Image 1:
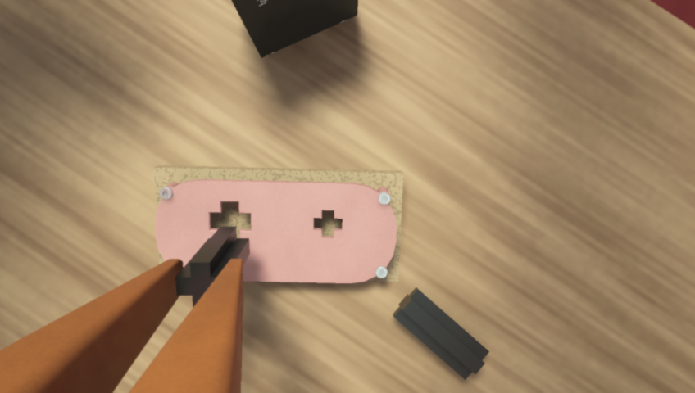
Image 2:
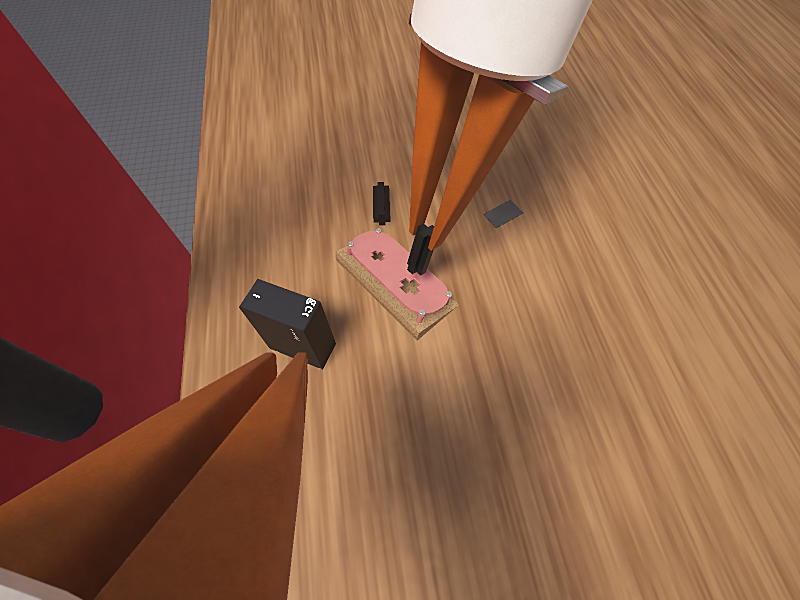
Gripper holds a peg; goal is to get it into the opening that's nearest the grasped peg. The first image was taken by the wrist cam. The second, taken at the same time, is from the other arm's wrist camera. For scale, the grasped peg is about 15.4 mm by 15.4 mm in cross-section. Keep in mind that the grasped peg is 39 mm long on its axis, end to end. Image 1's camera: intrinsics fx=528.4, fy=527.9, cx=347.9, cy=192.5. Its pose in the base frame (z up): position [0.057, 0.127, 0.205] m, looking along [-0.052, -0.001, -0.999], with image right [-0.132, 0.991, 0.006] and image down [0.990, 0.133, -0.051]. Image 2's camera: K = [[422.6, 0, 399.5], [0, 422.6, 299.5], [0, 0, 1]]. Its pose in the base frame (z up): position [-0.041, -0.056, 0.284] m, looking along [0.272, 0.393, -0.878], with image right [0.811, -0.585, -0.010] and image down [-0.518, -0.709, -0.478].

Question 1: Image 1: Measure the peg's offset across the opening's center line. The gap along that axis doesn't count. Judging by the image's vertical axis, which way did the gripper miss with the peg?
Down
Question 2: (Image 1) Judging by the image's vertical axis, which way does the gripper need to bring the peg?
Up
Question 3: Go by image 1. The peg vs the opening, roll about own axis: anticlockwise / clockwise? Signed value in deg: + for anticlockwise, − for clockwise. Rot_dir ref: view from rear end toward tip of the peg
1
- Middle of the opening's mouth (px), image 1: (230, 222)
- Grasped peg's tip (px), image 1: (229, 245)
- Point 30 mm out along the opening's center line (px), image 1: (211, 244)
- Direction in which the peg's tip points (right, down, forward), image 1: [0.00, -0.22, 0.98]
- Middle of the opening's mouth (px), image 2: (410, 285)
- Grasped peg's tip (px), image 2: (416, 268)
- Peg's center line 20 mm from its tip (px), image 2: (422, 249)
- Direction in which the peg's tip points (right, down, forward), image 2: [-0.19, 0.62, 0.76]
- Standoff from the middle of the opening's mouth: 15 mm
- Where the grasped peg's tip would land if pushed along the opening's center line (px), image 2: (412, 280)
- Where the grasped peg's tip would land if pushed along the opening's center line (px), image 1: (237, 234)
